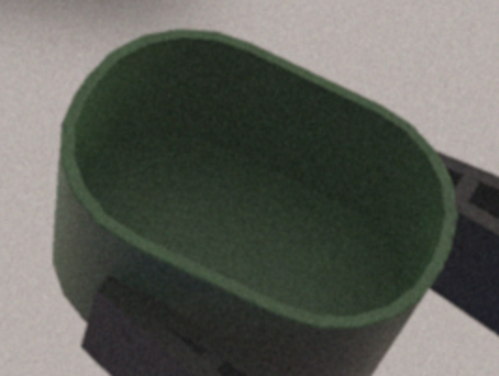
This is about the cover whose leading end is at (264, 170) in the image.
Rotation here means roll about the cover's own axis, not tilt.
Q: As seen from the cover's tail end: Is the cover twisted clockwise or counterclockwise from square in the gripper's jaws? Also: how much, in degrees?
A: Clockwise, 8°
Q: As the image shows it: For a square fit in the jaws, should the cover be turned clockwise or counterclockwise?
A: Clockwise
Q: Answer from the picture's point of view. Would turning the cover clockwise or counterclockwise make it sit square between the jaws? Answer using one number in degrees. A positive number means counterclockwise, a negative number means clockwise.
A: -8
